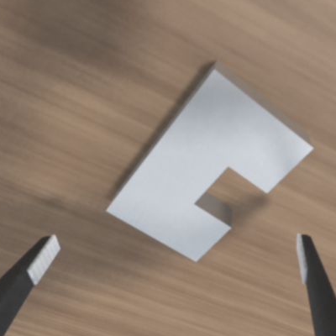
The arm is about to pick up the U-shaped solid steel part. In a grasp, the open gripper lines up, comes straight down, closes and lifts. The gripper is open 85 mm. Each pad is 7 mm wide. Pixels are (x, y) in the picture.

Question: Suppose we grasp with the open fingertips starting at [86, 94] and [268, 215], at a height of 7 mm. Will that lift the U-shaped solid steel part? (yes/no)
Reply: yes
